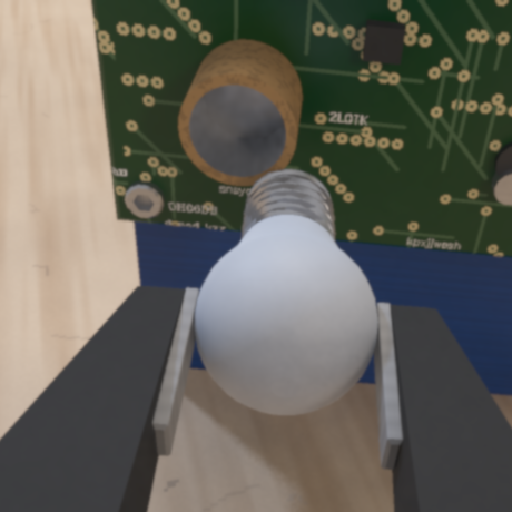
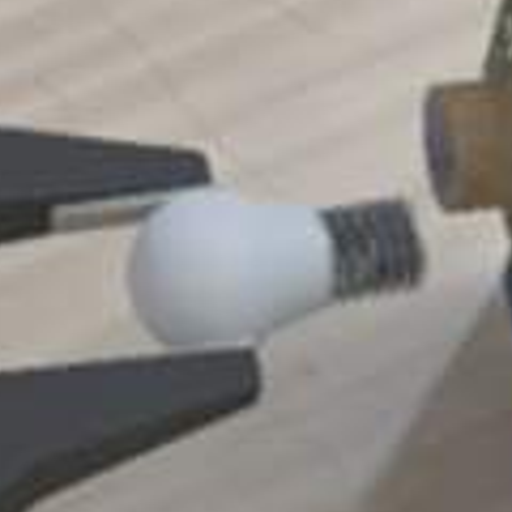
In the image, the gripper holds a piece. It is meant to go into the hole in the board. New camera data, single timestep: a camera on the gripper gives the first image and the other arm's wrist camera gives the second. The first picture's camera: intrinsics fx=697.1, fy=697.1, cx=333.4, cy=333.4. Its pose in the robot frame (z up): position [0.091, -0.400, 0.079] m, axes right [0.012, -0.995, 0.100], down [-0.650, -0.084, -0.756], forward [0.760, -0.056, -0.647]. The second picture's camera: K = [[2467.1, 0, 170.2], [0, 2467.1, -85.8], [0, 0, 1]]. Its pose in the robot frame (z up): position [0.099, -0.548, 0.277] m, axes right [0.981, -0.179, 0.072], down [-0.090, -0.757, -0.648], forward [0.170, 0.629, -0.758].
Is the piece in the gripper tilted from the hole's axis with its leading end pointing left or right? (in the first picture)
left
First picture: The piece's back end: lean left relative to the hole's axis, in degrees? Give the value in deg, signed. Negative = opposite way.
-3.2
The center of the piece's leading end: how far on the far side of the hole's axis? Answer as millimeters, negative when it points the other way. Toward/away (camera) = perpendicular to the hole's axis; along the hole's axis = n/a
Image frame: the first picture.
6.7
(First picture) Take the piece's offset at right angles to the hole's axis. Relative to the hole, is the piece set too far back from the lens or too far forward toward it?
Too far back from the lens, 6.7 mm.
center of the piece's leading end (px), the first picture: (289, 206)
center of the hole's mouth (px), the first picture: (237, 133)
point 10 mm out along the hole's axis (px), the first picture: (227, 168)
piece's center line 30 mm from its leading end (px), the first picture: (286, 356)
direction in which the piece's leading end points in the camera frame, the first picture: [-0.04, -0.65, 0.76]
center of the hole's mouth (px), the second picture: (440, 149)
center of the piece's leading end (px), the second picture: (411, 242)
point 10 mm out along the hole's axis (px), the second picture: (358, 157)
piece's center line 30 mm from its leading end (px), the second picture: (166, 282)
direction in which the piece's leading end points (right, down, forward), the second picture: [0.97, -0.13, 0.20]
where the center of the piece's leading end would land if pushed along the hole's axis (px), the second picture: (445, 238)
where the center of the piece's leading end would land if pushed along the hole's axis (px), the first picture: (291, 191)
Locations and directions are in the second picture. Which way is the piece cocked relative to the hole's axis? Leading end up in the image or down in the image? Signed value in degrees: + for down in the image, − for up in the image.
-2.7
